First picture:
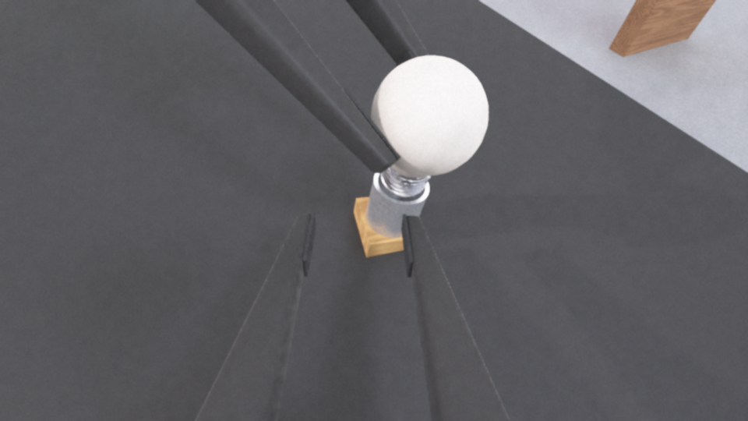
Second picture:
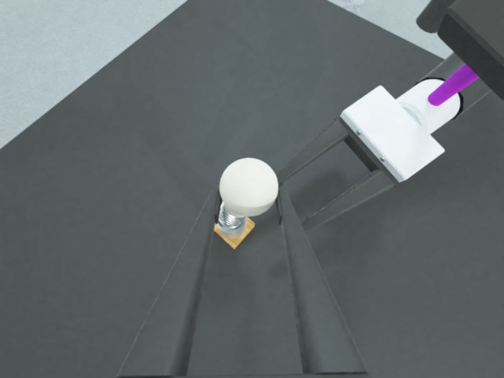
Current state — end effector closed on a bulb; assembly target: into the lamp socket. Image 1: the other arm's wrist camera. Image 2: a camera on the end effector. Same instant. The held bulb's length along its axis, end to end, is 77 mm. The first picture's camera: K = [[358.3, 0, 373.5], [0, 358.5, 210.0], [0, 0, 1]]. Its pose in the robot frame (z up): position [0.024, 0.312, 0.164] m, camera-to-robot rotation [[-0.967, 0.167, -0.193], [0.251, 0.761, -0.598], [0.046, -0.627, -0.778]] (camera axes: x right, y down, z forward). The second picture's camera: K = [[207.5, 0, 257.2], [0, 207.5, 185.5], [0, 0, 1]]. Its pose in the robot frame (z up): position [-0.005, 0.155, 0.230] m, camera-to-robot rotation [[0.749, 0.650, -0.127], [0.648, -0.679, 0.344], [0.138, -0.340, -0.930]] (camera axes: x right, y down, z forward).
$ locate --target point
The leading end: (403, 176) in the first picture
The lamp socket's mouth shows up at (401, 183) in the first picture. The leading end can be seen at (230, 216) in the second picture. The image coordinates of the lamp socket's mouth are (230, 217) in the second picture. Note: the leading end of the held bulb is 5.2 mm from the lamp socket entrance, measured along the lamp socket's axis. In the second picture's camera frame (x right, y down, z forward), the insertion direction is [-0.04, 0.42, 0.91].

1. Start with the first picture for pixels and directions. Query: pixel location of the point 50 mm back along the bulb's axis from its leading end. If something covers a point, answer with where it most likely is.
(425, 124)

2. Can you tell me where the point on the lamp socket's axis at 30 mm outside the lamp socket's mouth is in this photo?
(415, 139)

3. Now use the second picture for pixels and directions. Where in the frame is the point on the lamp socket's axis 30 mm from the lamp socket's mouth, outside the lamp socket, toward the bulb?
(228, 207)

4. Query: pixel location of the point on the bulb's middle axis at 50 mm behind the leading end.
(247, 190)

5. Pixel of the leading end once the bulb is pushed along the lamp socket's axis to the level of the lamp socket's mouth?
(230, 217)

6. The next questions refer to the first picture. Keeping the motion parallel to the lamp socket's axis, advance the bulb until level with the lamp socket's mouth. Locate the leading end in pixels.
(401, 182)

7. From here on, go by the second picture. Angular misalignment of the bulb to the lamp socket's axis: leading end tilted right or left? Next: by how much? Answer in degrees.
Left, 21°

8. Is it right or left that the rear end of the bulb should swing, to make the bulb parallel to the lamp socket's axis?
Left

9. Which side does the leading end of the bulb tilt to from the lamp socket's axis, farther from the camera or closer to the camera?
Closer

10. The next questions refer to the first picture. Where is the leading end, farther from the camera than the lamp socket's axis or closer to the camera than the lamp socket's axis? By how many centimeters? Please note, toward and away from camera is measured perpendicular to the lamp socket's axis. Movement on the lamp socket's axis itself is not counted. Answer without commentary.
Farther, 0.03 cm
